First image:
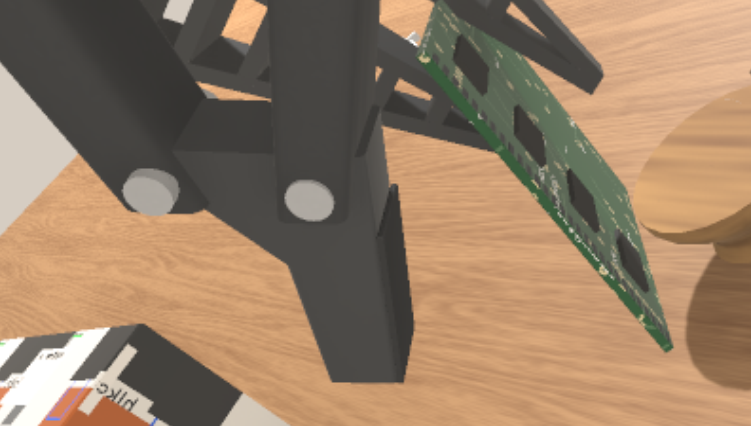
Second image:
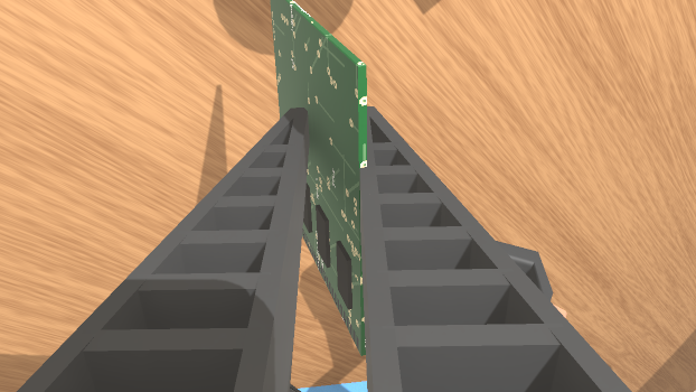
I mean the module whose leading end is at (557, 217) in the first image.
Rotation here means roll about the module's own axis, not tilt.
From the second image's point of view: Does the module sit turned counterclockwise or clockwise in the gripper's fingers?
counterclockwise
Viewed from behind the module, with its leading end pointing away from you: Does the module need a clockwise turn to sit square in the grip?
yes
